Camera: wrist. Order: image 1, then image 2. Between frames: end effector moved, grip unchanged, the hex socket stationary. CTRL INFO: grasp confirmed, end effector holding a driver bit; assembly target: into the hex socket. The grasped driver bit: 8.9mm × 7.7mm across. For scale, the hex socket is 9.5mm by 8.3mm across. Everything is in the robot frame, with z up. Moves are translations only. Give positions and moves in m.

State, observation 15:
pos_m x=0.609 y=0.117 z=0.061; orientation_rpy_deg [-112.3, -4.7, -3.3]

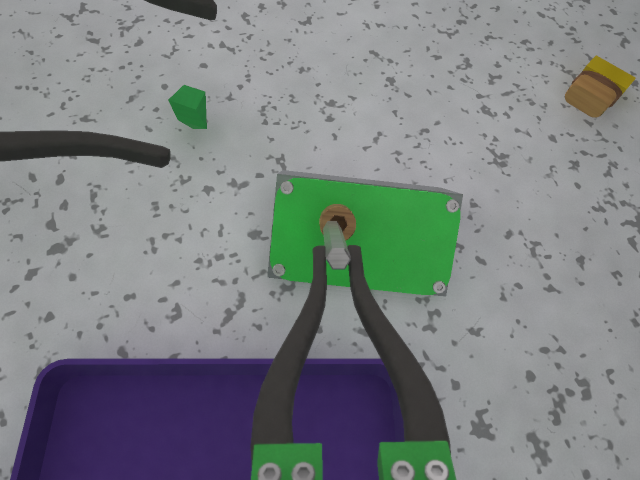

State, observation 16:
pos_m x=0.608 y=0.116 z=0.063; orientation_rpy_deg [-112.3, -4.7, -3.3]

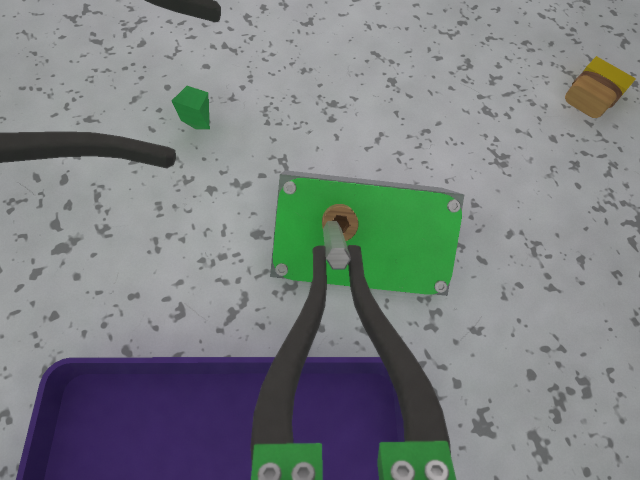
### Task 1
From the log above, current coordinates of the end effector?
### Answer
x=0.608 y=0.116 z=0.063
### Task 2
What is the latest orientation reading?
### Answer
[-112.3, -4.7, -3.3]
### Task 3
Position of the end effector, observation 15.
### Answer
x=0.609 y=0.117 z=0.061
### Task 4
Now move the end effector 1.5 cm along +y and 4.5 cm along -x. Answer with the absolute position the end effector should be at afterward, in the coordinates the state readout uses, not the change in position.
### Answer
x=0.563 y=0.131 z=0.063
